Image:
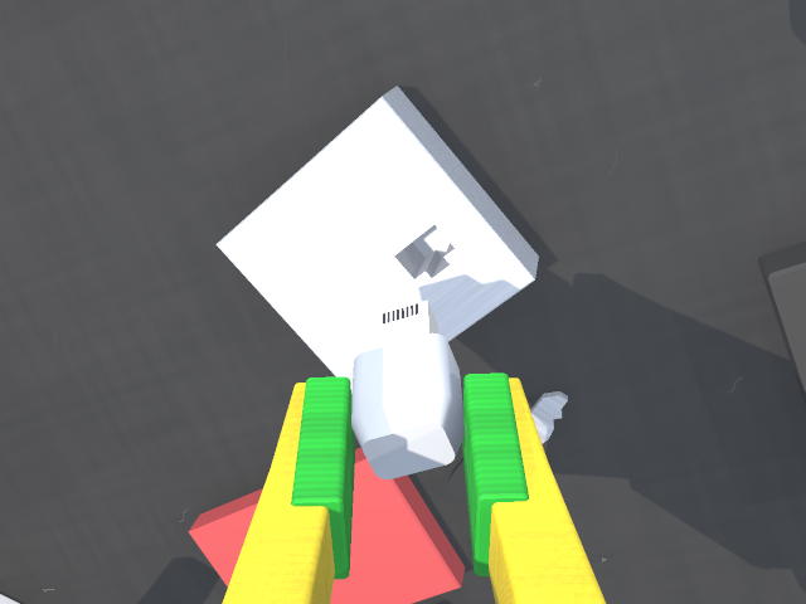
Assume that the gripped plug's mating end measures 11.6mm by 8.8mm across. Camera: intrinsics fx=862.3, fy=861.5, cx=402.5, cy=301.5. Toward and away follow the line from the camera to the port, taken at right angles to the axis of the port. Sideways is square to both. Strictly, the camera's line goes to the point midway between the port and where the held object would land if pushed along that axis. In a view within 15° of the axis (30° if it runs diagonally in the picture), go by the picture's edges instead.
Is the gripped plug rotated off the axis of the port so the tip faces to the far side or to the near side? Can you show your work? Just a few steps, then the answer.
Tip at (405, 319)
30 mm back along its center line: (408, 420)
If it were straight, that would be at (373, 386)
The difference has a component of 18.1 px to the far side
At about 4.95 px/mm, that's 18.1 / 4.95 = 3.7 mm
Its rear end leans asin(3.7 / 30) = 7° that way, so its tip points to the near side
So: Near side

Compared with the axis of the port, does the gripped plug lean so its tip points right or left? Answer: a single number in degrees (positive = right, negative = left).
-16

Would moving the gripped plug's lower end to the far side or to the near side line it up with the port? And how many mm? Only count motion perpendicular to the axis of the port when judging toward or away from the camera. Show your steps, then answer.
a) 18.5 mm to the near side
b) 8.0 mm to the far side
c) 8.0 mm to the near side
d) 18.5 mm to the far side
Tip at (405, 319), port at (424, 252)
Gap along the axis ≈ 18.3 mm
Pushed straight in, it lands at (421, 288)
Its miss has a component of 33.4 px to the far side
Scale that way ≈ 4.18 px/mm
Offset = 33.4 / 4.18 = 8.0 mm
So: c

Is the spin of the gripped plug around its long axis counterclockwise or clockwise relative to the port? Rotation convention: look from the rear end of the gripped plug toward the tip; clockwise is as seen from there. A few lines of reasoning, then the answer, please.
Across its tip, its midline runs from (379, 327) to (432, 311)
Matched to the port, that would run from (385, 335) to (427, 303)
So it's rolled about 23° clockwise
So: Clockwise
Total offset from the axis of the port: 8.5 mm
